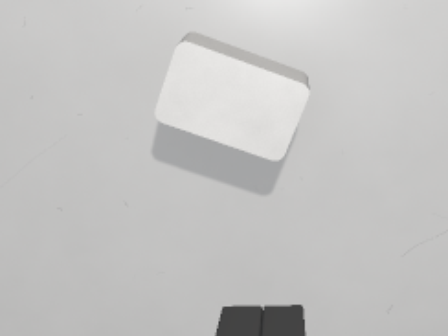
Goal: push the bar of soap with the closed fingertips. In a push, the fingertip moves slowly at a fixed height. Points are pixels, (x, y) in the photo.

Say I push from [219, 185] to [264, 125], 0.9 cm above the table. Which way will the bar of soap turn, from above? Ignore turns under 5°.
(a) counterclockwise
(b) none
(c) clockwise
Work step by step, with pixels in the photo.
In the photo, it goes mostly up.
The center of mass is at [233, 96].
The push's line passes right of the center of mass.
Pushing up, right of the center of mass, turns it counterclockwise.
Answer: a
